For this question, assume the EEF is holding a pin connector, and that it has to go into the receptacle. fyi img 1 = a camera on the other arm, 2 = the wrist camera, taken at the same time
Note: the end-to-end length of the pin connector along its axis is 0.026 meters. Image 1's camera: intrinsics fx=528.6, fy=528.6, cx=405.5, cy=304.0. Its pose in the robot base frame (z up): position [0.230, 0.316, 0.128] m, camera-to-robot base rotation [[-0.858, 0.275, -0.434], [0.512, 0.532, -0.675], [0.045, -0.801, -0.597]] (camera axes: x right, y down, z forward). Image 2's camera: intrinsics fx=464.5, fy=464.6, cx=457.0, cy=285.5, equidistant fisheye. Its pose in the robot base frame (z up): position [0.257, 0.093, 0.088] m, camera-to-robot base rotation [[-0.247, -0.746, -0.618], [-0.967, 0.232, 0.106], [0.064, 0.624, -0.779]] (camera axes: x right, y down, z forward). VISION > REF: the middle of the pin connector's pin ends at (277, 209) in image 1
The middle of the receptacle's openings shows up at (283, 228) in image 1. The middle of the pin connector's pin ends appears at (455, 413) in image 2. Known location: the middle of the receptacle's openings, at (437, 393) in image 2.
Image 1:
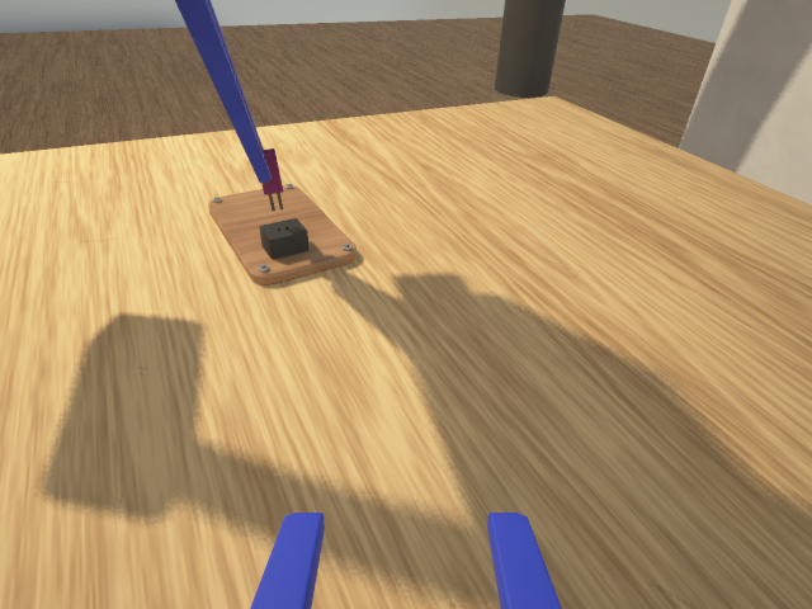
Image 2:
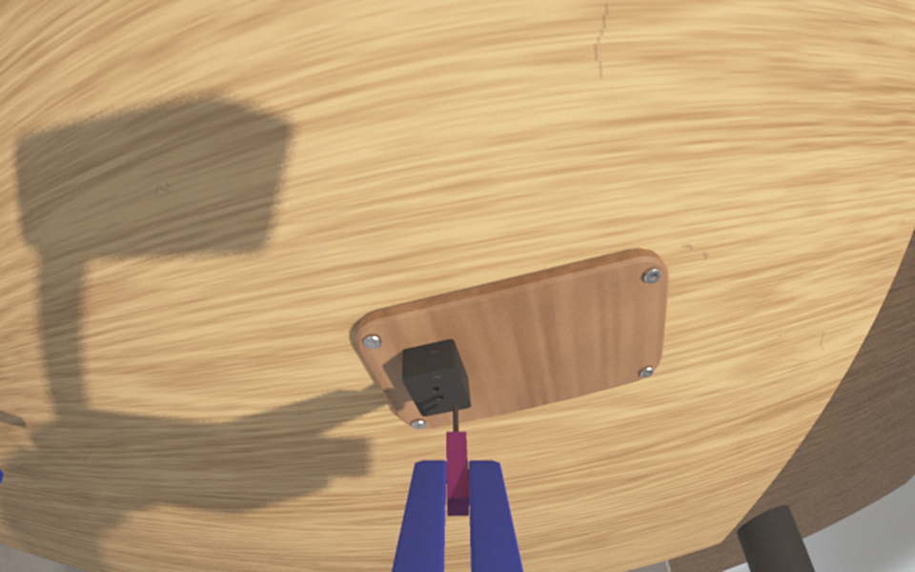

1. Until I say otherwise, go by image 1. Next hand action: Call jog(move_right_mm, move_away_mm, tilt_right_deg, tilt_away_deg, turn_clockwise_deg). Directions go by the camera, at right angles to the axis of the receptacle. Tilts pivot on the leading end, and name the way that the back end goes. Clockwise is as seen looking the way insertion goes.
jog(1.5, -3.9, 5, 3, -15)
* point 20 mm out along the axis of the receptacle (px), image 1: (278, 185)
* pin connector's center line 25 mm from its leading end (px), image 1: (265, 154)
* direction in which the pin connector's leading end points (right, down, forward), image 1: [0.04, 0.76, 0.65]
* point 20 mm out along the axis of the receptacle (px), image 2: (441, 462)
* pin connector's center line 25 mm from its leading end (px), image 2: (457, 502)
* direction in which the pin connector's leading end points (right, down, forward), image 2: [-0.02, -0.55, 0.84]
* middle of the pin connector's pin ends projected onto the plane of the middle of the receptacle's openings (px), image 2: (453, 389)
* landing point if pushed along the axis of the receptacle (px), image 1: (279, 224)
